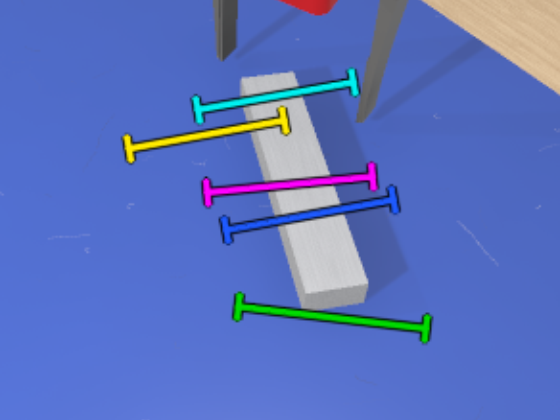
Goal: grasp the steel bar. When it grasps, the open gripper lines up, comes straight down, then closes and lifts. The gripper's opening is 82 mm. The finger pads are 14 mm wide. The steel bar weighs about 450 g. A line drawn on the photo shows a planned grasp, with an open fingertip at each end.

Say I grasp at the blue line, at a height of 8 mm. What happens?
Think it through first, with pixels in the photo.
Open fingertips: (226, 230) and (393, 199)
Way in: clear.
The fingers overlap it by 7 mm from their tips.
Width at the pads: 28 mm
Once gripped, the pads press on it head-on.
Weight: about 450 g
Center of mass: (297, 181), 21 mm horizontally from the middle of where it's gripped
The pads can hold that.
Answer: It's held firmly, and lifts cleanly.
